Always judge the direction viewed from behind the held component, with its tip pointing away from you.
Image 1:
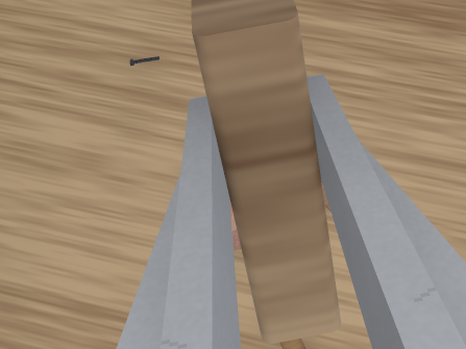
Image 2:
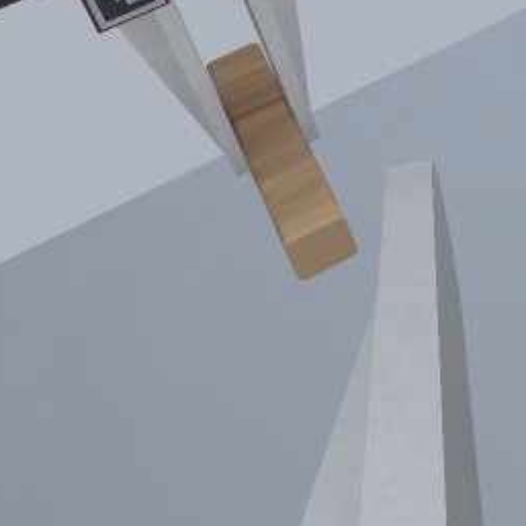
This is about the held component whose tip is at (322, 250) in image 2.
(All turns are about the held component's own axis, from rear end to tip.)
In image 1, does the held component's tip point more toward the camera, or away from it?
away
